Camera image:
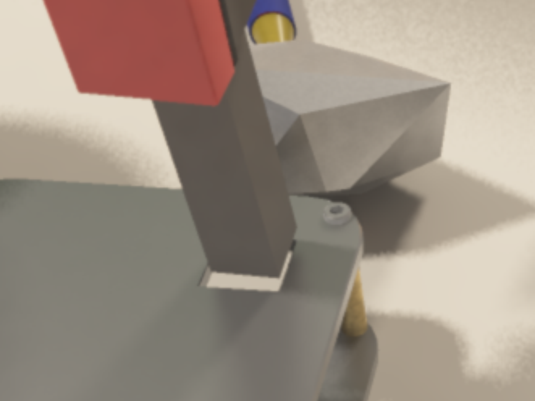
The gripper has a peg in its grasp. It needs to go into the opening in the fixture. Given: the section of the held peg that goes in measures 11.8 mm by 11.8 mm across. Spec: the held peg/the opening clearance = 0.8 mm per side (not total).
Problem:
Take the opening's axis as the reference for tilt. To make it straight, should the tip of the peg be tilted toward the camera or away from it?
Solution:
The tip should be tilted 8° toward the camera.

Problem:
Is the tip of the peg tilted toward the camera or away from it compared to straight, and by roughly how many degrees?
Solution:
Away from the camera, 8°

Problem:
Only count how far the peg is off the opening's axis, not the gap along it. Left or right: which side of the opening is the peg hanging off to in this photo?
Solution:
right

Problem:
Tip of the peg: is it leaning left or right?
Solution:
Right.

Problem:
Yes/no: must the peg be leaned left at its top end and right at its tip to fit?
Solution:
no
